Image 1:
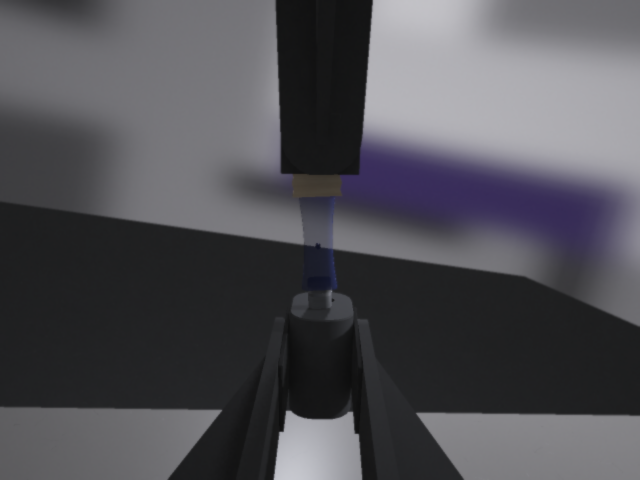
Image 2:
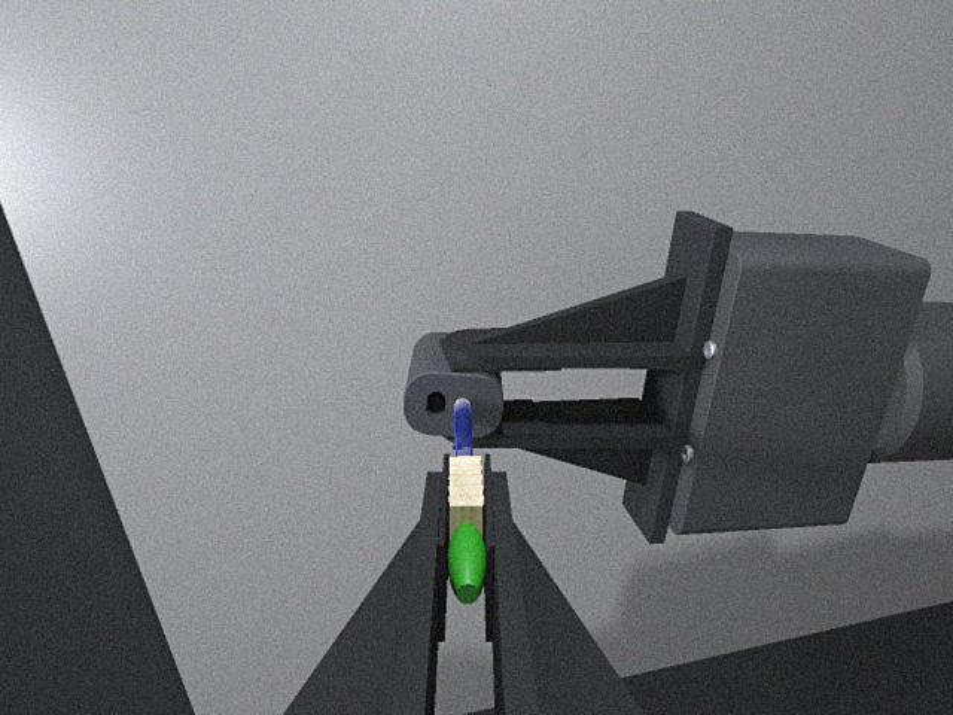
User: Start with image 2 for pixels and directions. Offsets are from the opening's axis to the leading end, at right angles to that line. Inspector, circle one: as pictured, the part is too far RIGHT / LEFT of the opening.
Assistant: Right
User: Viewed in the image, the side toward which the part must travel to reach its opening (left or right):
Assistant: Left
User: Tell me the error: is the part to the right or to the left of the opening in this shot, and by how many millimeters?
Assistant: To the right, 7.4 millimeters
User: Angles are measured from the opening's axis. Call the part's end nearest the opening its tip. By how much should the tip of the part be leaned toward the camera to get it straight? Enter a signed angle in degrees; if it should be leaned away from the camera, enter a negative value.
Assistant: -2.7°
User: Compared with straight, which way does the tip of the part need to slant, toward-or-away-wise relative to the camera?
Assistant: Away from the camera
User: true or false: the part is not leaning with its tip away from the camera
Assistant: true
